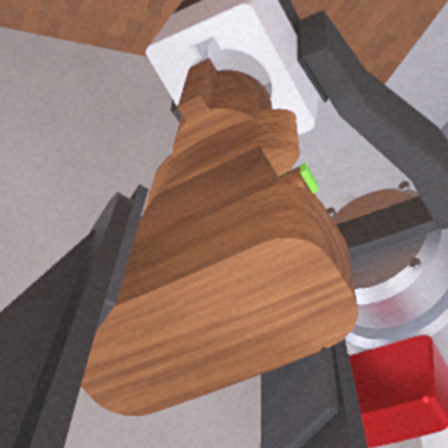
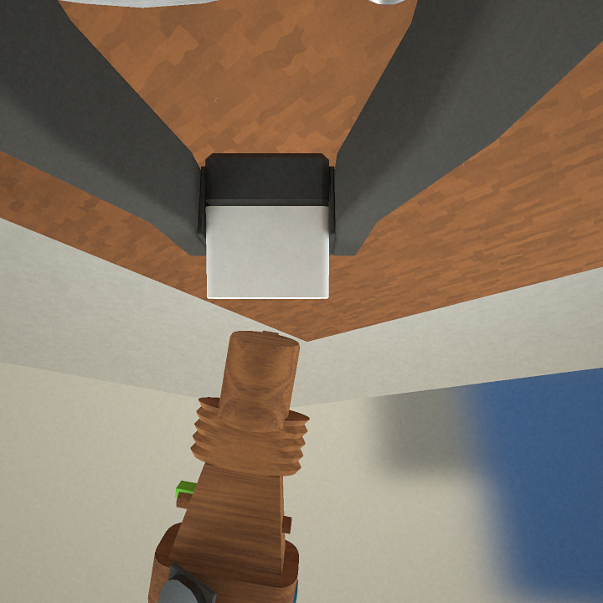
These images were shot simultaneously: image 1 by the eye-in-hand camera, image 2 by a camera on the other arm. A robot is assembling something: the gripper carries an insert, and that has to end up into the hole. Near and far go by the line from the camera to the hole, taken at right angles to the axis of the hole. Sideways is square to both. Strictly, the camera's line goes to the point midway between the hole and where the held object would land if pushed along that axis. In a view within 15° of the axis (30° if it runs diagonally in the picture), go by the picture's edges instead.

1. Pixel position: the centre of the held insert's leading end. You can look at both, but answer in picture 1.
(228, 109)
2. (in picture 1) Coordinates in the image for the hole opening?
(230, 89)
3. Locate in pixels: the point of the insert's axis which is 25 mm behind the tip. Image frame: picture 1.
(223, 149)
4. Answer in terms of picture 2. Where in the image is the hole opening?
(273, 296)
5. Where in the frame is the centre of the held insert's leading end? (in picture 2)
(266, 338)
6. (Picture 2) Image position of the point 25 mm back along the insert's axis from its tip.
(254, 407)
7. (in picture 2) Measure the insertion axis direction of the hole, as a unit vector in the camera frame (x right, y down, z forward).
[0.00, -1.00, -0.05]
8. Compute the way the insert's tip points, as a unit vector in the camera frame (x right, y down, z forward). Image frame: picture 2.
[0.17, -0.98, -0.07]
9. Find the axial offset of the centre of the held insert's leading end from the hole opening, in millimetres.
14.6
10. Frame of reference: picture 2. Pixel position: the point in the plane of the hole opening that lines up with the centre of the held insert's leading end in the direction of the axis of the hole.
(265, 296)
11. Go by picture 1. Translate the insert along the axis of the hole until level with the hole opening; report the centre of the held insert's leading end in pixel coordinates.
(238, 86)
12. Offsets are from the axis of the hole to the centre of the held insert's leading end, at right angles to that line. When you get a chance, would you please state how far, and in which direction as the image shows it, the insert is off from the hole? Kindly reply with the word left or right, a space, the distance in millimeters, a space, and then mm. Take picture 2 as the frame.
left 2.7 mm
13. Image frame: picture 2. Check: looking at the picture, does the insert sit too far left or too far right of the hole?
Too far left
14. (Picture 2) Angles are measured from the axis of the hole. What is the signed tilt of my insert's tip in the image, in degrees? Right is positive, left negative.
10°
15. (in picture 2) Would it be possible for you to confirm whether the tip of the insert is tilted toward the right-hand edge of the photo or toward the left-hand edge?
It is tilted toward the right-hand edge.
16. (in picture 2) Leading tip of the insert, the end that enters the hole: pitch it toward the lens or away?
Away
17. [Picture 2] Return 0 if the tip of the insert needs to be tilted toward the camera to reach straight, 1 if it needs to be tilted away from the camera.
1
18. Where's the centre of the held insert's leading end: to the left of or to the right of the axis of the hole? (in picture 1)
right
